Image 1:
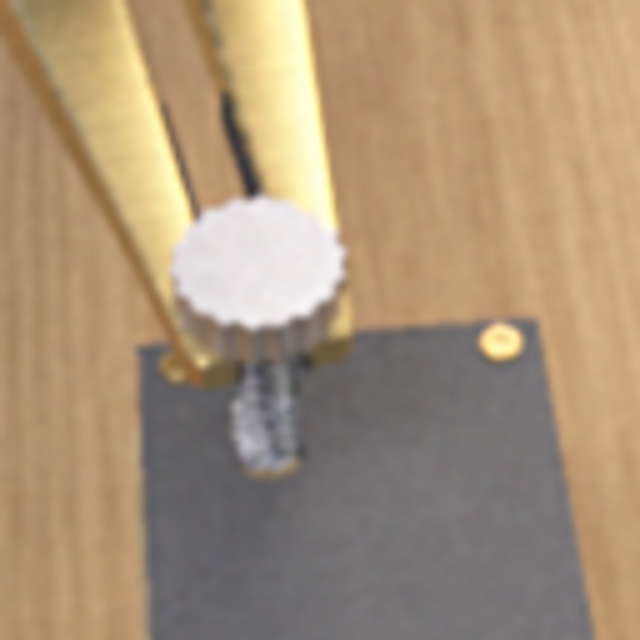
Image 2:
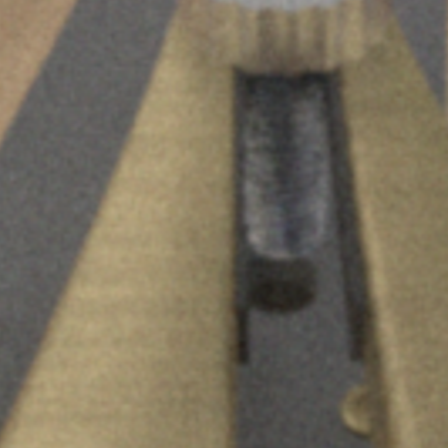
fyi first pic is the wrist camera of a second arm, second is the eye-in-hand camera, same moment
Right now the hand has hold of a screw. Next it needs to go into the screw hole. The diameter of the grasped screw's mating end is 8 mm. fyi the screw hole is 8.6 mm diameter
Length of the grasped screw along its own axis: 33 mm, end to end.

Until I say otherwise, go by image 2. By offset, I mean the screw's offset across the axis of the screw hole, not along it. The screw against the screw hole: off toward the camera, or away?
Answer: away
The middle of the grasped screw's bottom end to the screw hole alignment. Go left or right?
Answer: Left
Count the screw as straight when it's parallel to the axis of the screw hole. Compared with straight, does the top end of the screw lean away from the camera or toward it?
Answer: away
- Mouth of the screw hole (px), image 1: (268, 451)
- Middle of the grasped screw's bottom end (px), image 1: (266, 447)
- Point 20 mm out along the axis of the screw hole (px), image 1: (263, 339)
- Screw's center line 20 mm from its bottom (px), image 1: (260, 337)
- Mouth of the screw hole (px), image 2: (278, 281)
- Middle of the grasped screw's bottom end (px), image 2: (284, 233)
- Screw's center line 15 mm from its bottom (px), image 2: (284, 113)
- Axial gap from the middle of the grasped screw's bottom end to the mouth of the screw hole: 4.0 mm
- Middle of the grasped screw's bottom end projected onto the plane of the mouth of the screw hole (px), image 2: (285, 262)
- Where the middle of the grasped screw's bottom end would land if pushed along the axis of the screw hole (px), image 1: (267, 468)
